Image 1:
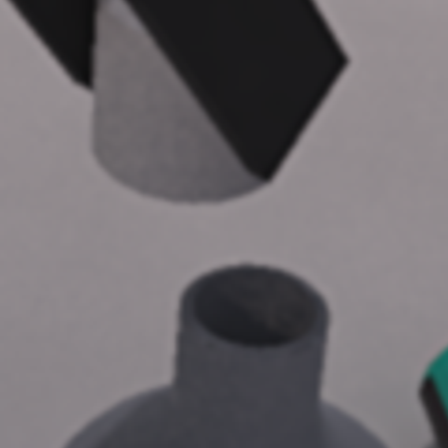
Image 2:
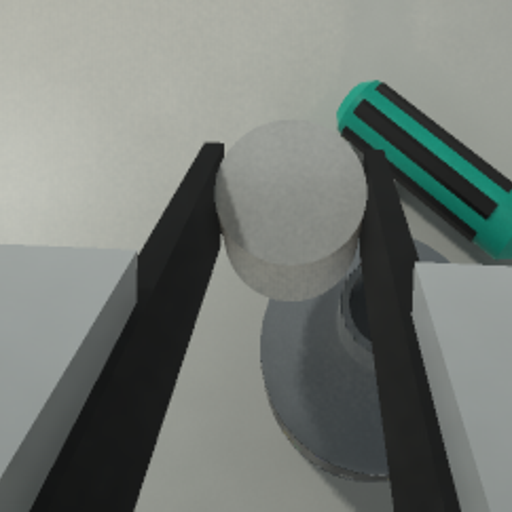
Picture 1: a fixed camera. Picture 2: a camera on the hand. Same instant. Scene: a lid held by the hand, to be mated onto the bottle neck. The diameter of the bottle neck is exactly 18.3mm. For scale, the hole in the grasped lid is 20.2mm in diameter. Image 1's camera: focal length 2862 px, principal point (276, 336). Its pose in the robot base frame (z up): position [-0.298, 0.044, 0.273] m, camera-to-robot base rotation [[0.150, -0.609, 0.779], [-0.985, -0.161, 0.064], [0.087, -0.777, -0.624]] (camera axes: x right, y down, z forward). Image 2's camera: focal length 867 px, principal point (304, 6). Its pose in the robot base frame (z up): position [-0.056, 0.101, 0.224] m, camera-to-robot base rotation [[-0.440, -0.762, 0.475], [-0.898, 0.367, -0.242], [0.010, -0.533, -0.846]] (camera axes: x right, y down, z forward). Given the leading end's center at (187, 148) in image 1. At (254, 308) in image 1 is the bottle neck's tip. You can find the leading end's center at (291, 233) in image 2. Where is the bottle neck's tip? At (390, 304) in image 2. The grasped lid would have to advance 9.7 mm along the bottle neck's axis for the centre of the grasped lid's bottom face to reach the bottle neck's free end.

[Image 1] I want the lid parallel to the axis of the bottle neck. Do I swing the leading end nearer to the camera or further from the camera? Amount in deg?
0°

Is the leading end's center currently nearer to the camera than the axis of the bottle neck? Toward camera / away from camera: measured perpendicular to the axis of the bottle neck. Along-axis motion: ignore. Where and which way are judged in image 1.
no

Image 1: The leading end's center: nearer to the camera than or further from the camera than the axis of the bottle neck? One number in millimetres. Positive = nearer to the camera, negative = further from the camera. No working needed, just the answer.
-18.1

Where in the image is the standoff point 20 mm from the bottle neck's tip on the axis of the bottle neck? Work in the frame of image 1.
(269, 172)

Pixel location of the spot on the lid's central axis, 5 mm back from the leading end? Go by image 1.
(190, 114)

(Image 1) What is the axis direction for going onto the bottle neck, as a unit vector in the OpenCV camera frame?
[-0.09, 0.78, 0.62]

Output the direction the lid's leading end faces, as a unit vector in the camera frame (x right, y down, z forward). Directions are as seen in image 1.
[-0.09, 0.78, 0.62]

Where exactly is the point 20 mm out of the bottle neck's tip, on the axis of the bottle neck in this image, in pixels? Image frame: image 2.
(402, 274)

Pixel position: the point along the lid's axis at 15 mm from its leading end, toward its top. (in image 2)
(291, 205)

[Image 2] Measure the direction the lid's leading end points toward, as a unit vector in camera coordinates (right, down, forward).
[-0.01, 0.53, 0.85]

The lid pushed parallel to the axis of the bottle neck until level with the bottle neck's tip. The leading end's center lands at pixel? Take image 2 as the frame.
(291, 249)

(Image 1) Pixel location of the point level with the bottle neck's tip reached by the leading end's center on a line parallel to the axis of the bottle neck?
(182, 211)
